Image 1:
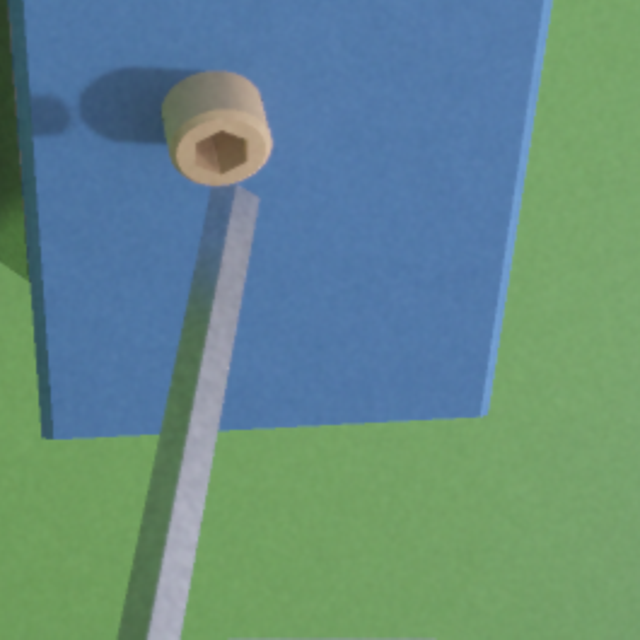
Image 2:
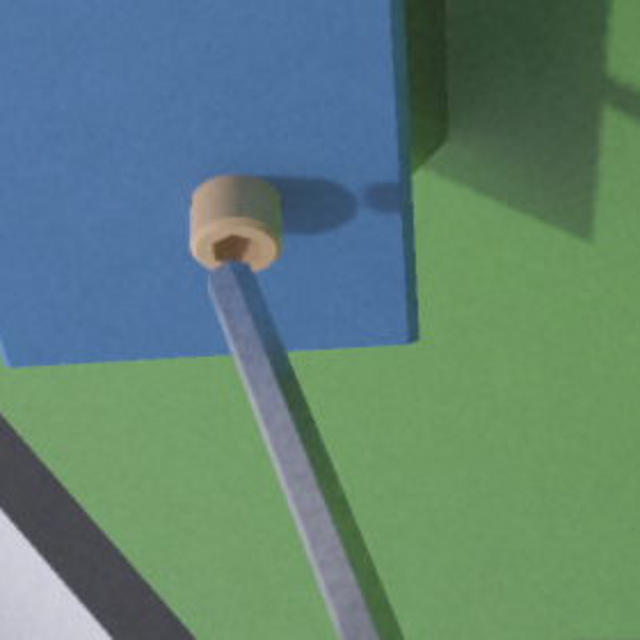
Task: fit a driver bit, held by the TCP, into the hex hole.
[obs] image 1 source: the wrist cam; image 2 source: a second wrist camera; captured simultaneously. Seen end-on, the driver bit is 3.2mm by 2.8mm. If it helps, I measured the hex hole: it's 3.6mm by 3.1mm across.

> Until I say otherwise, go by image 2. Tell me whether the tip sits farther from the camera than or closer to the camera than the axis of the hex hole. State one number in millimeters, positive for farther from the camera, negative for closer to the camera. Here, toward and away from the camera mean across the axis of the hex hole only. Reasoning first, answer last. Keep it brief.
Image 2: tip at [228, 275], hex hole at [236, 250]
Image 1: tip at [234, 199], hex hole at [221, 152]
Let g be the gap along the axis, d the offset away from image 2's camera, and s the offset to the right in image 2
s ≈ -0.5 mm
In image 2 it looks 1.6 mm out along the axis: 0.8 g + 0.6 d = 1.6
In image 1 it looks 2.8 mm out along the axis: 0.68 g - 0.7 d - 0.21 s = 2.8
Solving: g = 2.8 mm, d = -1.1 mm
Final answer: -1.1
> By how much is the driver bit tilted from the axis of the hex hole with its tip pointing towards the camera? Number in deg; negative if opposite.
-9
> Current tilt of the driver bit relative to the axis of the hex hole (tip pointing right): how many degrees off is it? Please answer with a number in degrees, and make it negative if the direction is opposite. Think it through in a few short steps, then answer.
Tip at [228, 275]
20 mm back along its center line: [330, 534]
If it were straight, that would be at [224, 579]
The difference has a component of 104.3 px right
At about 18.49 px/mm, that's 104.3 / 18.49 = 5.6 mm
Its back end leans asin(5.6 / 20) = 16° that way, so its tip points left
Final answer: -16
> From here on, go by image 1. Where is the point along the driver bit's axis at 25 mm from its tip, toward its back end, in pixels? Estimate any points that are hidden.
[156, 601]
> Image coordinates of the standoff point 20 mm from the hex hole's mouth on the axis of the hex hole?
[283, 427]
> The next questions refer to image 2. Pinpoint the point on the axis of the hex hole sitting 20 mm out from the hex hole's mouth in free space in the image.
[234, 540]
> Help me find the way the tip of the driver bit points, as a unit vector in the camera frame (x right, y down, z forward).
[-0.29, -0.53, 0.80]
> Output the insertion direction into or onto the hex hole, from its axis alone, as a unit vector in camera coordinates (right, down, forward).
[0.00, -0.67, 0.74]
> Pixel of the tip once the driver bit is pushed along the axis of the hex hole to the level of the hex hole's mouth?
[228, 240]
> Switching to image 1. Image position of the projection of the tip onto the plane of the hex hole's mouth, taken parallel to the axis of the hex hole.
[227, 166]
